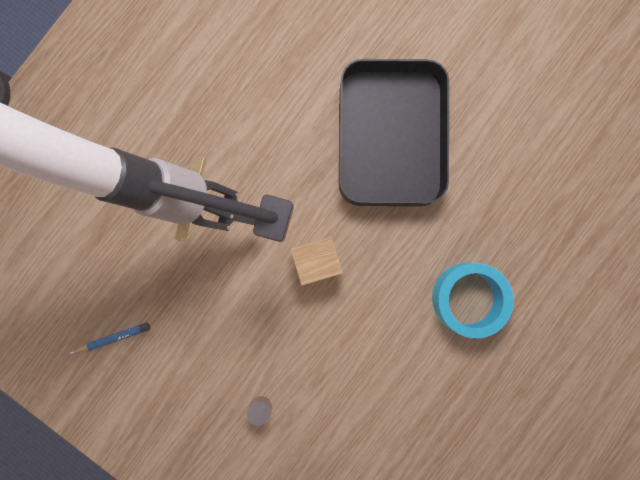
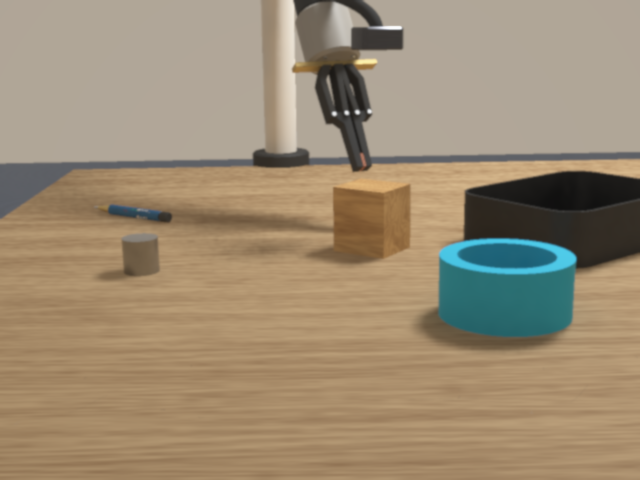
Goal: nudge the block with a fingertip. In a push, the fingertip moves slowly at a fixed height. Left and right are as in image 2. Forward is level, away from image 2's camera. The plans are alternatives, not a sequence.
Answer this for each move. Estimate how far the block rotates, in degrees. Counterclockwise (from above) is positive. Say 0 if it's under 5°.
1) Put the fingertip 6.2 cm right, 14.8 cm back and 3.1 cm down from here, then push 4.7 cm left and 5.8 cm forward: 31
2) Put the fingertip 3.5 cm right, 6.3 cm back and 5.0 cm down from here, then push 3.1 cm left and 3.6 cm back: 0
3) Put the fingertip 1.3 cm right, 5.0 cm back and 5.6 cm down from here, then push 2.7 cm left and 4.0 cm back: 45
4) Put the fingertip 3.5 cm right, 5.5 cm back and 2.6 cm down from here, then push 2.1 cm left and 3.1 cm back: 0
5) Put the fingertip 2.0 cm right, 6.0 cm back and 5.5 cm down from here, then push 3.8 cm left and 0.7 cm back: 30
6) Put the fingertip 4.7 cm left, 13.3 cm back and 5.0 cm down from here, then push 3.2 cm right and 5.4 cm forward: -50
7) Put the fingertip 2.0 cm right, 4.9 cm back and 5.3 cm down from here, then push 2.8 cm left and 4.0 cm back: 38
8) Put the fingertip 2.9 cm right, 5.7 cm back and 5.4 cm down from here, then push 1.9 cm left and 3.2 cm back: 0
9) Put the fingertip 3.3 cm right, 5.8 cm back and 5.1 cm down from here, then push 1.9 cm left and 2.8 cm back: 0
